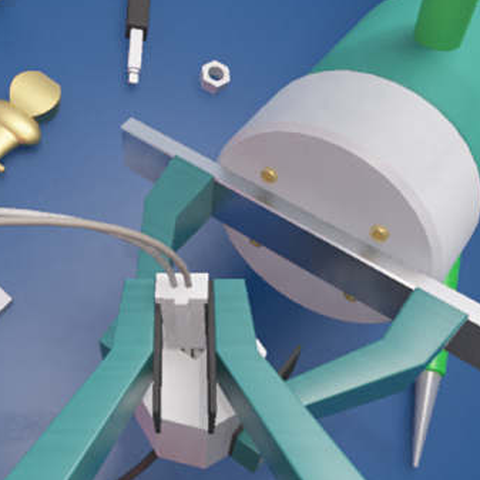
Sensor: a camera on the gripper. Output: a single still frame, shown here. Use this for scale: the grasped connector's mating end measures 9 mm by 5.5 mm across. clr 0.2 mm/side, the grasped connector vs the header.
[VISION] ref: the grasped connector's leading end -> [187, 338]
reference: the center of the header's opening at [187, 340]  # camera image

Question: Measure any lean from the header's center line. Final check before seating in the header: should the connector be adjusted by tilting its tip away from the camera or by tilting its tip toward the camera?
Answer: It should be adjusted by tilting its tip 2.1° away from the camera.
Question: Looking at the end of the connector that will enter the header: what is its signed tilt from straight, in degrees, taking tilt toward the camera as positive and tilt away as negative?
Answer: 2.1°
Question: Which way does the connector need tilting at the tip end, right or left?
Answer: Left
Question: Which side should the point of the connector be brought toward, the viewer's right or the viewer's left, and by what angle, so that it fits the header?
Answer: The viewer's left, 2.5°
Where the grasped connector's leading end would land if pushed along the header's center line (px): [187, 341]
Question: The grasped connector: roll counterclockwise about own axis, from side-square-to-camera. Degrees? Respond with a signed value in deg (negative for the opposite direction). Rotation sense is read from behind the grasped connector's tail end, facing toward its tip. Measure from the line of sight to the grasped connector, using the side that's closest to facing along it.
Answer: -7.6
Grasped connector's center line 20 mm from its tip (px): [182, 292]
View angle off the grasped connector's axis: 28.5 deg
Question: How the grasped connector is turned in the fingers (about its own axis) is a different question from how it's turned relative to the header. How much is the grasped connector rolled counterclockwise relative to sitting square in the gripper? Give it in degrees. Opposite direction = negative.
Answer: -2.4
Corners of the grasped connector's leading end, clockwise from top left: [168, 327], [206, 328], [206, 349], [167, 348]
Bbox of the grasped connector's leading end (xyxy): [167, 327, 206, 349]
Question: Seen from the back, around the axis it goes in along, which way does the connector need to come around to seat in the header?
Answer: Clockwise
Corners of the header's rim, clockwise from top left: [179, 321], [210, 342], [196, 360], [164, 339]
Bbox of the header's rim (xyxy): [164, 321, 210, 360]
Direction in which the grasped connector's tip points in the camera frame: [0.07, 0.54, 0.84]
